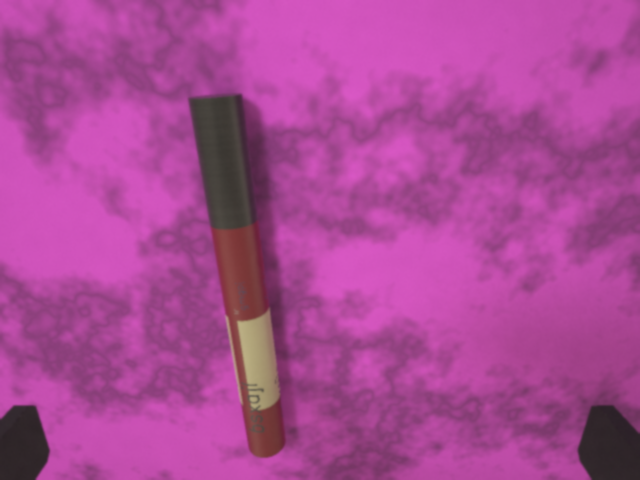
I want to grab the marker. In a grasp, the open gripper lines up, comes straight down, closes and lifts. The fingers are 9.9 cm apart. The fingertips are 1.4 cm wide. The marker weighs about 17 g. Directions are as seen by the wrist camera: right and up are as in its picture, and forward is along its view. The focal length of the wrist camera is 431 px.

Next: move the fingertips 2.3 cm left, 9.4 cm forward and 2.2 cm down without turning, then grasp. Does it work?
Yes

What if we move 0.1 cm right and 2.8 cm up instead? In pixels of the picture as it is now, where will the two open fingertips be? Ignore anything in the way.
(47, 277) and (587, 279)
